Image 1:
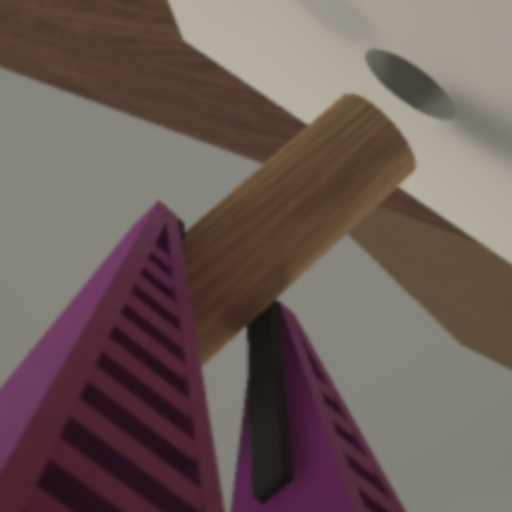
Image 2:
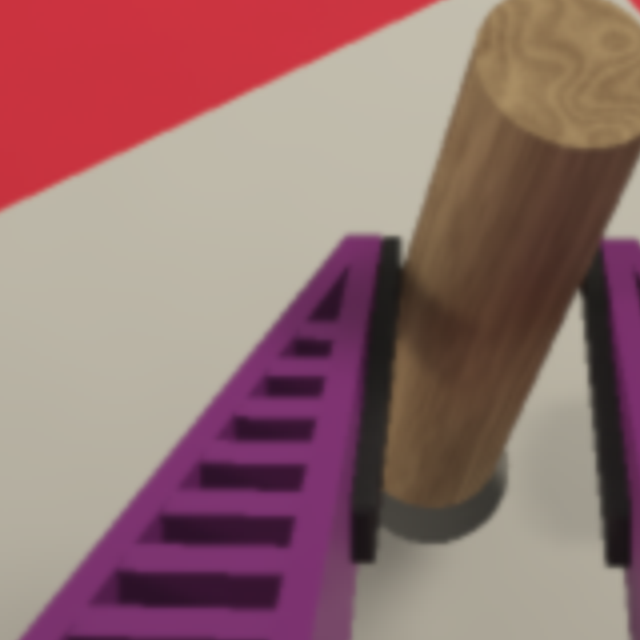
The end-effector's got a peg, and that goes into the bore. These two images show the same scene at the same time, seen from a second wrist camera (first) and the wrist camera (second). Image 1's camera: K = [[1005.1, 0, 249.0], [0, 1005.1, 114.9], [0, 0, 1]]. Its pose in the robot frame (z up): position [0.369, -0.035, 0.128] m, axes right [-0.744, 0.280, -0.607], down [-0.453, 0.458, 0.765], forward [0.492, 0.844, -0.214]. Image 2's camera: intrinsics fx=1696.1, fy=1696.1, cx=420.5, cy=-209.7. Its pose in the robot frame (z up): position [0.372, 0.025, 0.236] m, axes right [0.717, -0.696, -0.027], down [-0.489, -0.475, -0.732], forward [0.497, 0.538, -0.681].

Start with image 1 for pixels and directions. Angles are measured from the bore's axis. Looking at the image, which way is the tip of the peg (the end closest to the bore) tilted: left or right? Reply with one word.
right
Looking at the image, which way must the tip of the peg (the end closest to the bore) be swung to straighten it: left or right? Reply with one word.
left
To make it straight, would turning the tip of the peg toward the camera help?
Yes
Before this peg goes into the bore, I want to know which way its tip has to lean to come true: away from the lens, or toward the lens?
Toward the lens
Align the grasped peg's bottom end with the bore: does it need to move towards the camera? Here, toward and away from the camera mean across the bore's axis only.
No
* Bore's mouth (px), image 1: [409, 85]
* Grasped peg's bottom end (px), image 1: [377, 133]
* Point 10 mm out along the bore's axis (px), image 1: [364, 144]
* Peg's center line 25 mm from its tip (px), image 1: [231, 264]
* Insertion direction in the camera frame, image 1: [0.61, -0.77, 0.21]
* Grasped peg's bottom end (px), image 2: [427, 433]
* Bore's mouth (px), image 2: [432, 467]
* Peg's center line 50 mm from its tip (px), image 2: [557, 101]
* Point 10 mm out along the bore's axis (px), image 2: [429, 414]
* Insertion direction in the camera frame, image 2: [0.03, 0.73, 0.68]
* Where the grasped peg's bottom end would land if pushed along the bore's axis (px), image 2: [429, 474]
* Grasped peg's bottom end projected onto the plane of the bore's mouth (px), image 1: [413, 85]
